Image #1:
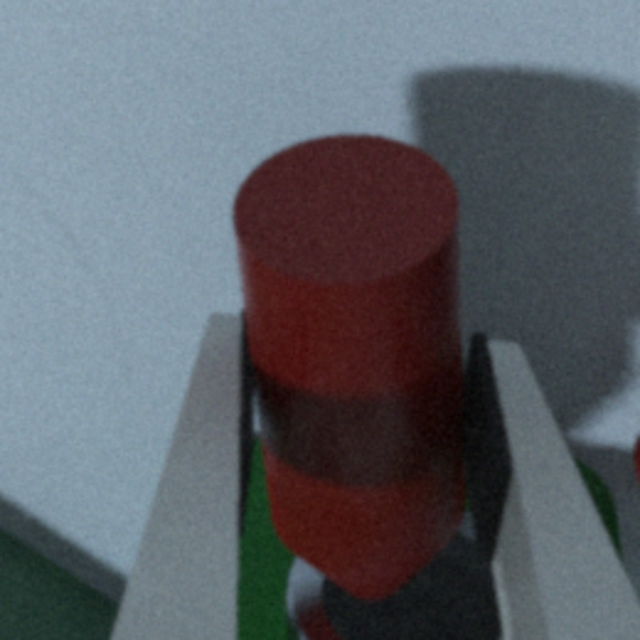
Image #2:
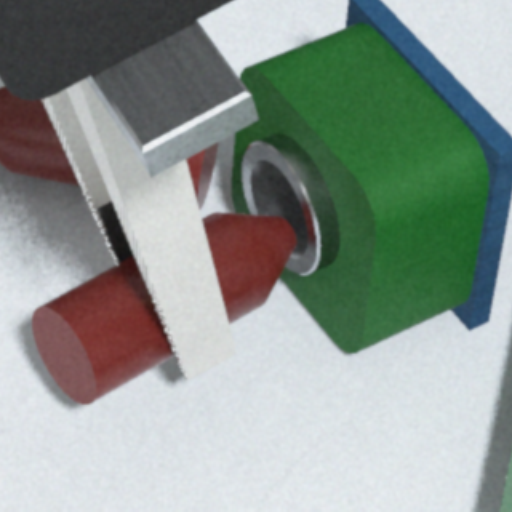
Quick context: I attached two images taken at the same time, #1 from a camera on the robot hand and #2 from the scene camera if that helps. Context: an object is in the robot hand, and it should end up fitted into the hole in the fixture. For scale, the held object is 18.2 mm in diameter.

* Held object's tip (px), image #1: (373, 573)
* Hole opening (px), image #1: (416, 595)
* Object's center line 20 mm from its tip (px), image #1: (362, 434)
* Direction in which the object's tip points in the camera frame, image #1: [0.08, 0.70, 0.70]
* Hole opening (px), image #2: (278, 209)
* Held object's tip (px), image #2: (284, 232)
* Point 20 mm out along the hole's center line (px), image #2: (181, 250)
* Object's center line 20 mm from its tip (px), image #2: (194, 283)
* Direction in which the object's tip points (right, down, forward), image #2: [0.77, -0.39, 0.50]
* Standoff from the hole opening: 1.4 mm
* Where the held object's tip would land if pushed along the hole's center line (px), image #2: (291, 229)
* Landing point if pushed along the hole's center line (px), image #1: (372, 582)
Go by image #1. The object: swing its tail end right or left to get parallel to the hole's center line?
Right
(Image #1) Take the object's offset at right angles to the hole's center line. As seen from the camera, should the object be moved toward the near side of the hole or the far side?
near
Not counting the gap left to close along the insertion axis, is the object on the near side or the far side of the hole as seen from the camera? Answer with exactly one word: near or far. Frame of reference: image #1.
far
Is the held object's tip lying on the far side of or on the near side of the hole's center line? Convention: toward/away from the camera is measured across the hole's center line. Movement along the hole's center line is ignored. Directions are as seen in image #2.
Near side
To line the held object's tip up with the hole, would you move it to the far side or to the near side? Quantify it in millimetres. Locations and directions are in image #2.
Far side, 1.6 mm
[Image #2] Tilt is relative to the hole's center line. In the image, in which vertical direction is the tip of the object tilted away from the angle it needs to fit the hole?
Up
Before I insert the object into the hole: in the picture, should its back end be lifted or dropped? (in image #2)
Lifted
